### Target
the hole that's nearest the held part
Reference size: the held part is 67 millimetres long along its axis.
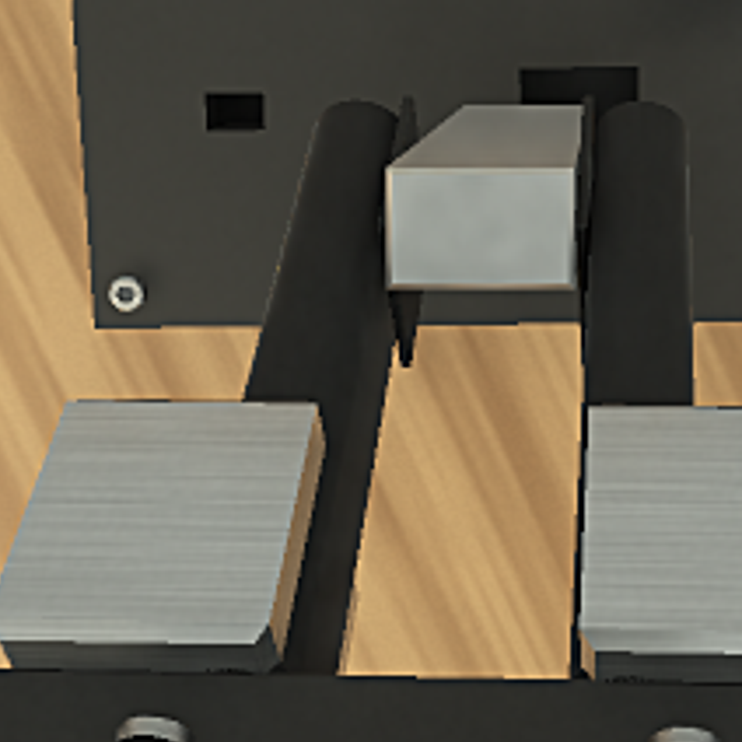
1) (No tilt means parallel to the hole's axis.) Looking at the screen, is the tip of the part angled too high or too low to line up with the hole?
Too low

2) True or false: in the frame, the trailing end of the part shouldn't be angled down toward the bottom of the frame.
False

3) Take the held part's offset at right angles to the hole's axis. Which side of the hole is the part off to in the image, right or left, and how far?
Left, 5.8 mm

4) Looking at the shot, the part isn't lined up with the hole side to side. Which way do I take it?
Right

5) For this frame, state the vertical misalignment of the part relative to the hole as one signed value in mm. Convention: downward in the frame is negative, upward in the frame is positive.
-2.3 mm
